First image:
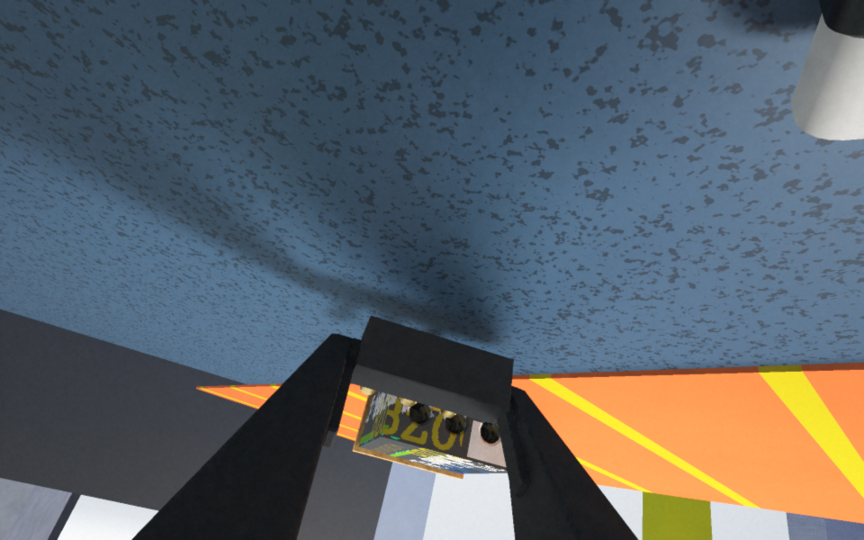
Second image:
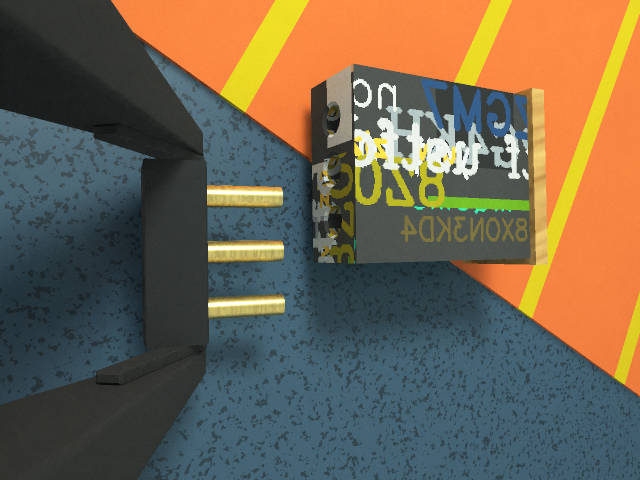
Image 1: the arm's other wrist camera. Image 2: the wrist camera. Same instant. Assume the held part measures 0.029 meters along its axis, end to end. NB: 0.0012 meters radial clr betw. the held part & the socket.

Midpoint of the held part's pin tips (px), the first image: (408, 398)
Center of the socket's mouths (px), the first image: (456, 421)
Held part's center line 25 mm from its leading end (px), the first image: (434, 368)
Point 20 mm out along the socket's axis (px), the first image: (478, 414)
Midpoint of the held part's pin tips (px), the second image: (281, 250)
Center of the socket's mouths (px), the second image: (331, 169)
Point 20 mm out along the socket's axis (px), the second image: (252, 164)
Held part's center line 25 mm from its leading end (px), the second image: (165, 252)
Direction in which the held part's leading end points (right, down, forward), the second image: [0.94, -0.01, 0.35]
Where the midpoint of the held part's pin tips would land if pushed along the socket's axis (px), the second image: (332, 250)
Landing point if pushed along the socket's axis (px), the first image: (399, 404)
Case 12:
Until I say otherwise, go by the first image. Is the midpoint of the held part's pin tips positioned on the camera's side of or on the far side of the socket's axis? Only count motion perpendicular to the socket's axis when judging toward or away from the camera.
Camera's side
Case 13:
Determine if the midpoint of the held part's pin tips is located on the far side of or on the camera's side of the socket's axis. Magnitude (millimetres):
Camera's side, 15 mm
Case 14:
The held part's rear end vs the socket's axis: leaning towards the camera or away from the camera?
Away
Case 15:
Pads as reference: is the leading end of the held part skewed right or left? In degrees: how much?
0°
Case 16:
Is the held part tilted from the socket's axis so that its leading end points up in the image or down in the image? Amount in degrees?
Down, 6°
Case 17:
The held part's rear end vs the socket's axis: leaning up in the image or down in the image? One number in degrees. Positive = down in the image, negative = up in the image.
-6
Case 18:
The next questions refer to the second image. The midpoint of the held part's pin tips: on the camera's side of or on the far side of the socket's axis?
Camera's side
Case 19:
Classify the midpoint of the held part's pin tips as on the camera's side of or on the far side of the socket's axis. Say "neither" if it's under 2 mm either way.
neither
